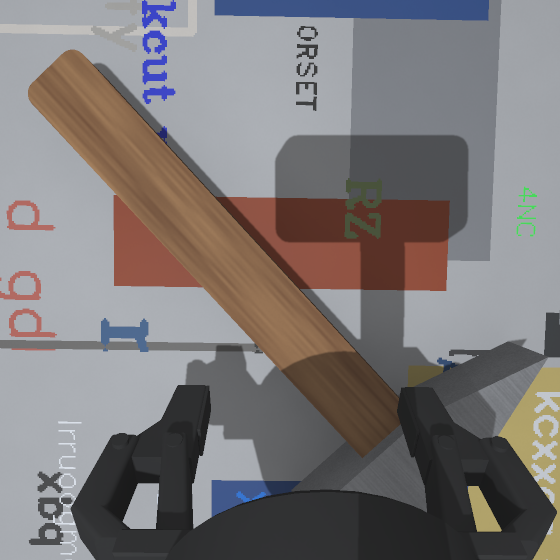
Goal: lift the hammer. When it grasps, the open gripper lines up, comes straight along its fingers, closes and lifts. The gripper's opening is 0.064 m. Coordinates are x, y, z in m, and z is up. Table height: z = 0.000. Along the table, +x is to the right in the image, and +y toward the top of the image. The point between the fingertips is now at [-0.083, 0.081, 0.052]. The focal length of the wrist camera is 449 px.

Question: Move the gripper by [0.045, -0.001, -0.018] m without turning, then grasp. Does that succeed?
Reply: No

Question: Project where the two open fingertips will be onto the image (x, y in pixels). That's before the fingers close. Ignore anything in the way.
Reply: [335, 385] and [503, 386]

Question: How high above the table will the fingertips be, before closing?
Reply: 0.034 m

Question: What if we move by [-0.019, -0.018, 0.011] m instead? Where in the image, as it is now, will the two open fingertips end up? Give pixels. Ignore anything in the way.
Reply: [147, 466] and [349, 467]

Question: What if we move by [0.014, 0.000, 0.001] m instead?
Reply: [252, 398] and [441, 400]
